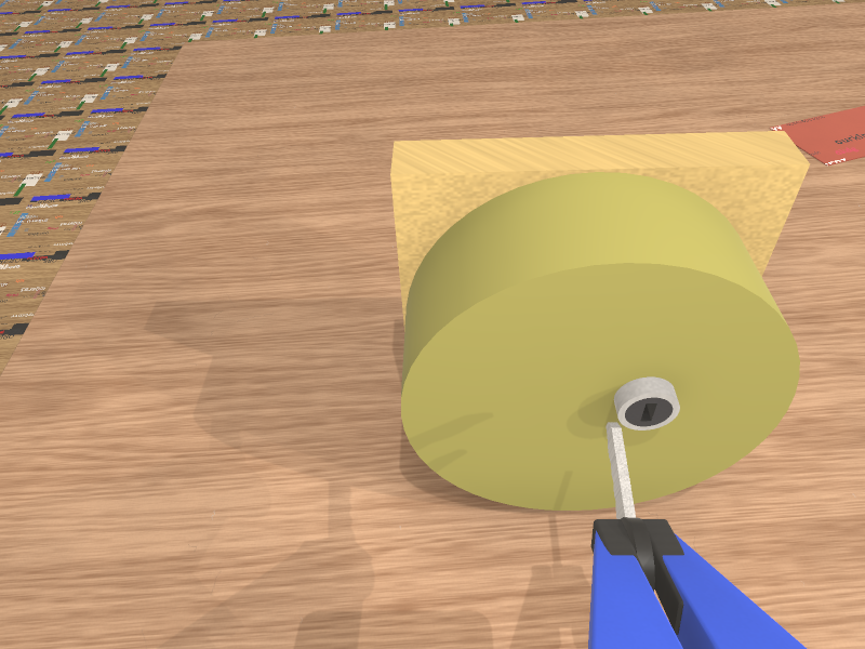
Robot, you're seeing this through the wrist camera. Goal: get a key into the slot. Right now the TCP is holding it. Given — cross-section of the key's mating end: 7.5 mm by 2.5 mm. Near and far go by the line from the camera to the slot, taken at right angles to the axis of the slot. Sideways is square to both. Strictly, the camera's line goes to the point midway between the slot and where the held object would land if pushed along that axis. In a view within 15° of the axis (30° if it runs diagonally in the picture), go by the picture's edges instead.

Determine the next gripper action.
Swing the key's tail end 4.0° right and 7.1° towards the camera, pivoting on its leading end. Twist it 2.0° counterclockwise, as seen from its tail end. Shift the key 10.4 mm right and 14.6 mm away from the camera. Then guide it straight in.
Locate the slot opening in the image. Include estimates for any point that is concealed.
(648, 412)
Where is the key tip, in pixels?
(611, 424)
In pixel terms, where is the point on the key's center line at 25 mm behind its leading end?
(625, 515)
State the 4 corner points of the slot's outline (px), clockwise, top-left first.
(645, 403), (657, 403), (651, 420), (640, 421)
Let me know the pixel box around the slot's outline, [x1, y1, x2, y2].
[640, 403, 657, 421]
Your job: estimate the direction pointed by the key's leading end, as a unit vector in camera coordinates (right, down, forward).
[0.03, -0.80, 0.60]
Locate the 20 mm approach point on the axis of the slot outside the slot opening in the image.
(665, 471)
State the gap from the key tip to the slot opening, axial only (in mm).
11.9 mm
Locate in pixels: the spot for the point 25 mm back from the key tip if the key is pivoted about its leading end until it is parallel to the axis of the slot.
(631, 509)
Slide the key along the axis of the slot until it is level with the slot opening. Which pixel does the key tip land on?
(603, 389)
